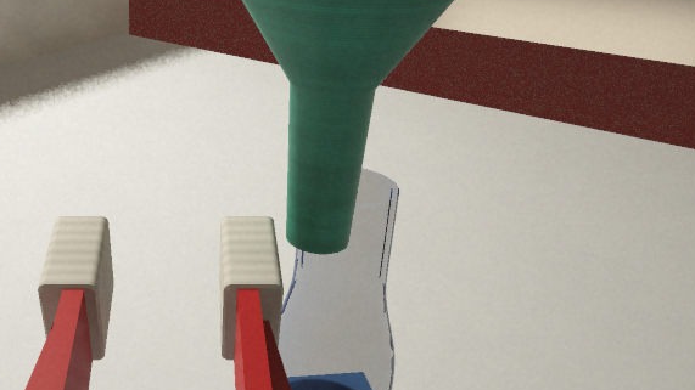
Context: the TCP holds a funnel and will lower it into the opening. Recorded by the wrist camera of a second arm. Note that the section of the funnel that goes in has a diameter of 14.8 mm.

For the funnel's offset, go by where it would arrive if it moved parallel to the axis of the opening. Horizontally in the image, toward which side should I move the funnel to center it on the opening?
The right.
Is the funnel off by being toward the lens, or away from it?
Toward the lens, 28 mm.
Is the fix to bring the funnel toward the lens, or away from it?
Away from the lens, 28 mm.
